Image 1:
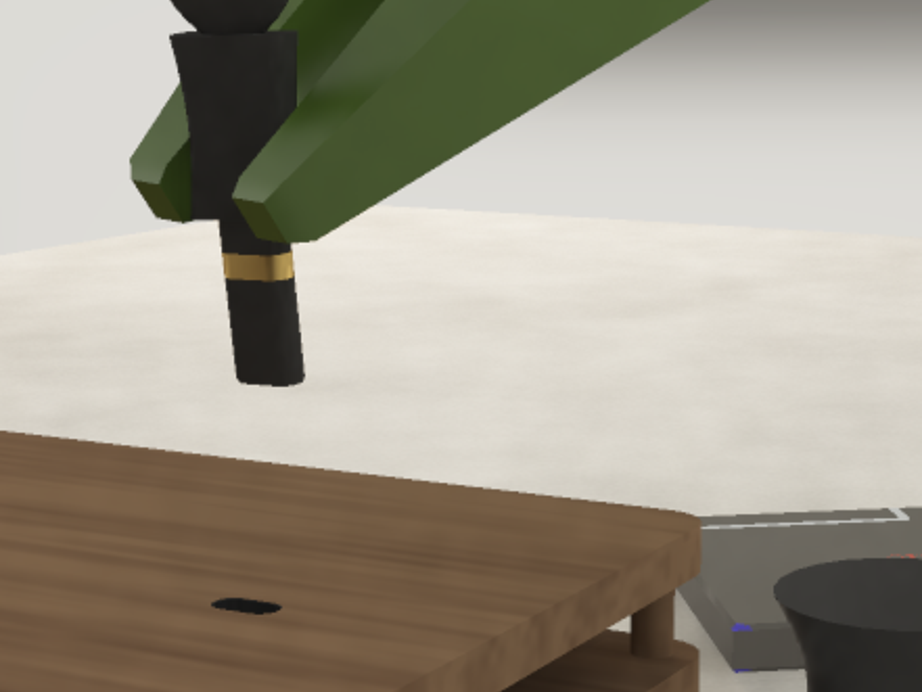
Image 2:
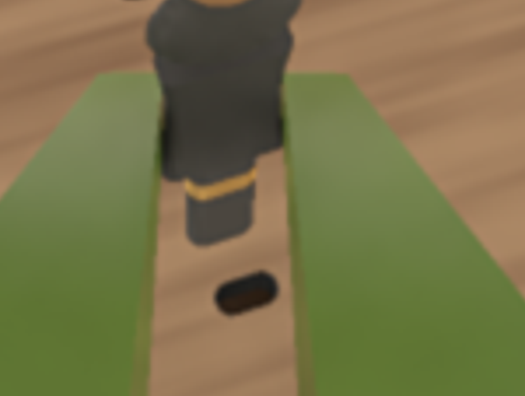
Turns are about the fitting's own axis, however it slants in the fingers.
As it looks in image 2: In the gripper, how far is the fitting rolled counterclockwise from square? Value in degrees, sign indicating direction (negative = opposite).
19
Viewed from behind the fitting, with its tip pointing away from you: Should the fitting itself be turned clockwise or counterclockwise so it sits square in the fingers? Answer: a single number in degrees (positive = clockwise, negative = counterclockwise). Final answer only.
19
